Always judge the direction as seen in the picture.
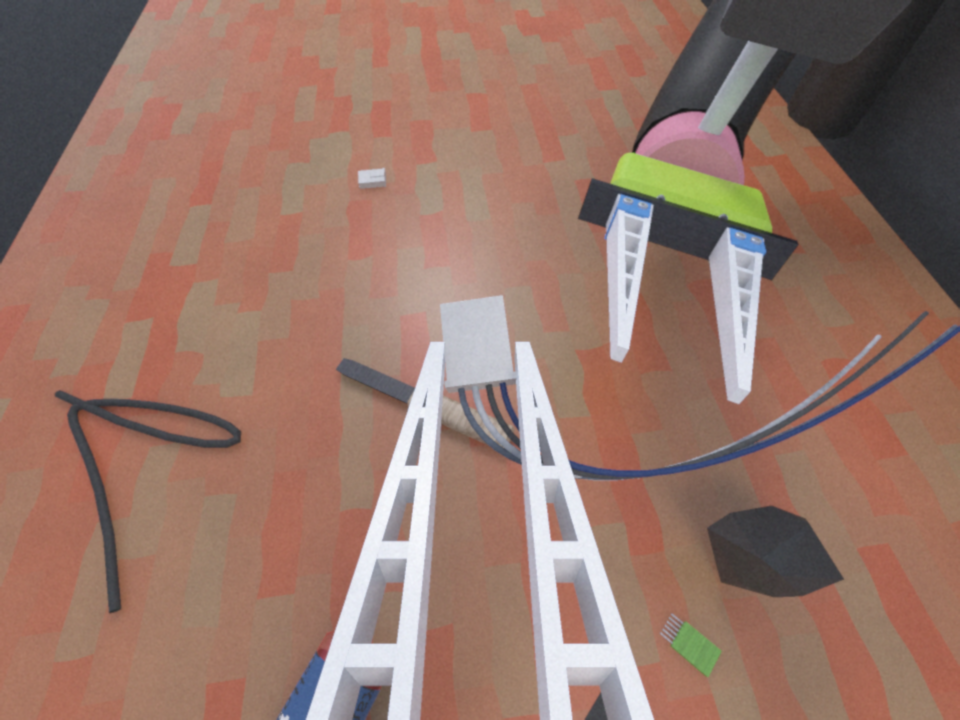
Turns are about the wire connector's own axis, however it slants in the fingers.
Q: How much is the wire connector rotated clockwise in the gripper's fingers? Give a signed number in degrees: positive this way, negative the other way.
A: -5
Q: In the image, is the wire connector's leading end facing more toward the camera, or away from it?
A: away
